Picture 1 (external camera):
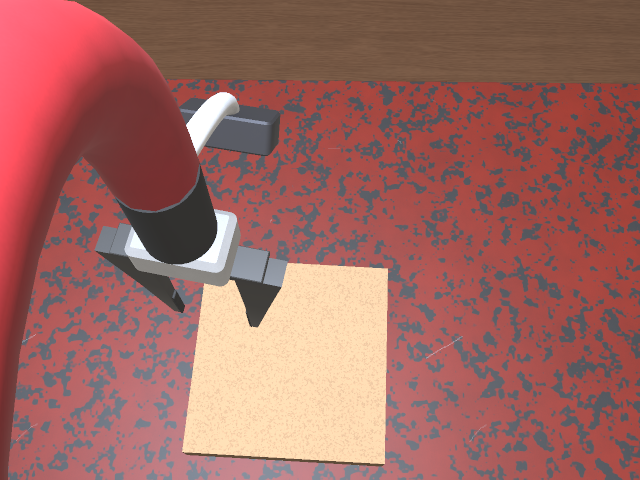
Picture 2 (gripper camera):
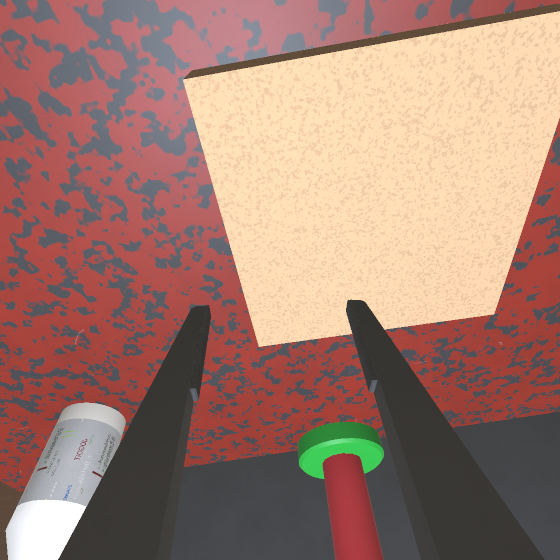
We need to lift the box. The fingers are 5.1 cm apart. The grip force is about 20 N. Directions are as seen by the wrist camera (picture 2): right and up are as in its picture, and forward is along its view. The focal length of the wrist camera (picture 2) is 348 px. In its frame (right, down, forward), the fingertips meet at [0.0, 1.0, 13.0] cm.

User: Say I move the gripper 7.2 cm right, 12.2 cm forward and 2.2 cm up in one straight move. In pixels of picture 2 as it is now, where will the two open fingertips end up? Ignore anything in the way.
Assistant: [344, 265] and [414, 263]

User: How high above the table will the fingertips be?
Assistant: -1.8 cm

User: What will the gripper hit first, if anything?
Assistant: The box

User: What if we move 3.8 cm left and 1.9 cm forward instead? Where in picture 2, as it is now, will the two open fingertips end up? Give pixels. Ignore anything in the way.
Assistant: [129, 306] and [249, 301]

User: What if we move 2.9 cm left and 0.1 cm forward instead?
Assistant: [132, 310] and [268, 304]
